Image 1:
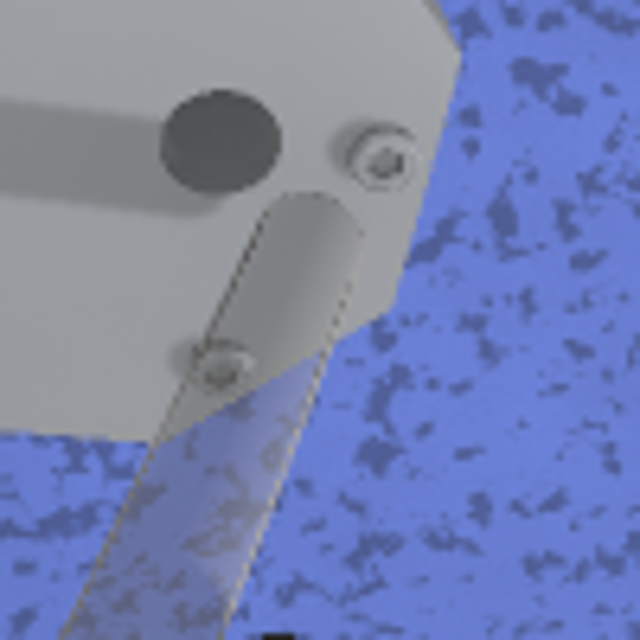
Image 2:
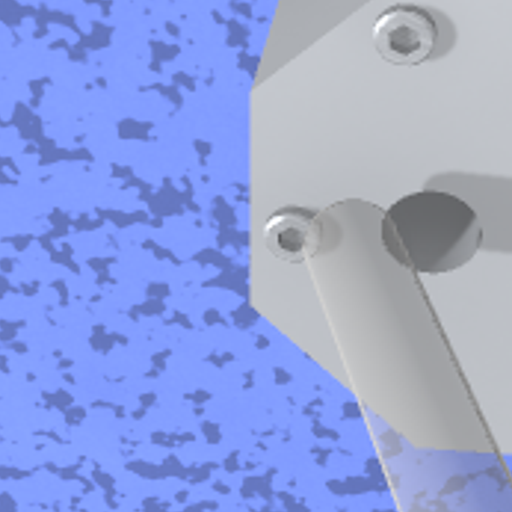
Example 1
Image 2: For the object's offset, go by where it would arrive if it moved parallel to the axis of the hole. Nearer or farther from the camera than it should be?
nearer
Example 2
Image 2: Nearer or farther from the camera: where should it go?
farther
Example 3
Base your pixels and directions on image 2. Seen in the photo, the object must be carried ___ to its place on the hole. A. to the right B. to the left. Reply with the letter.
A
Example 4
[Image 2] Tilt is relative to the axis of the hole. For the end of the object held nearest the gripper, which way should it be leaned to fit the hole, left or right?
left
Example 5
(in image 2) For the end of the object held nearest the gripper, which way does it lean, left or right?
right
